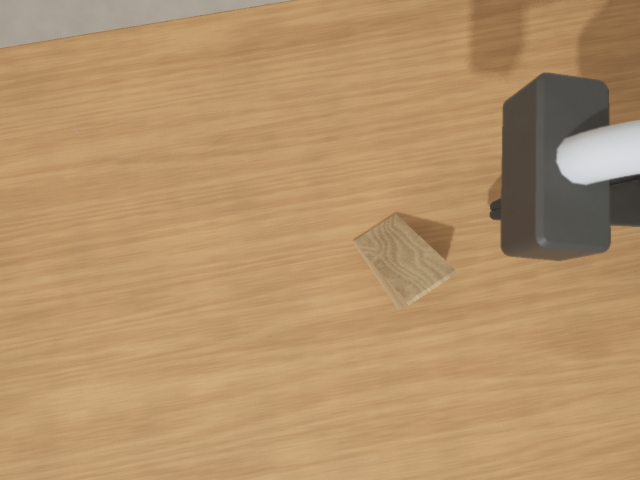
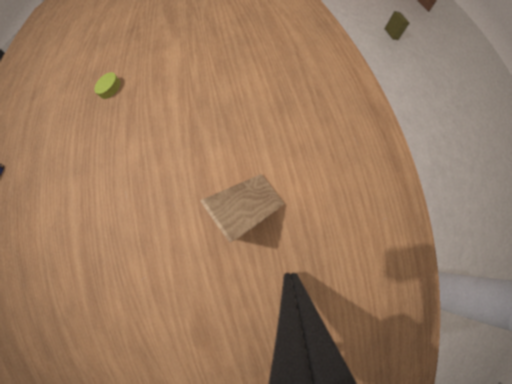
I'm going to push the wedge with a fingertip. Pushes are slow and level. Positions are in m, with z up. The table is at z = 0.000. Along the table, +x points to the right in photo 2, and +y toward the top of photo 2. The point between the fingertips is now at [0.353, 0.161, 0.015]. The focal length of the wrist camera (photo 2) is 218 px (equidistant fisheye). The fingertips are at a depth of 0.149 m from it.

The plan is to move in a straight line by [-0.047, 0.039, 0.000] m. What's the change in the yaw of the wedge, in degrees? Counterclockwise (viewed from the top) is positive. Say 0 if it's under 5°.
-31

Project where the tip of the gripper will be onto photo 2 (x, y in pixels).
[226, 221]

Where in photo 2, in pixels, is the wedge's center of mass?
[240, 209]
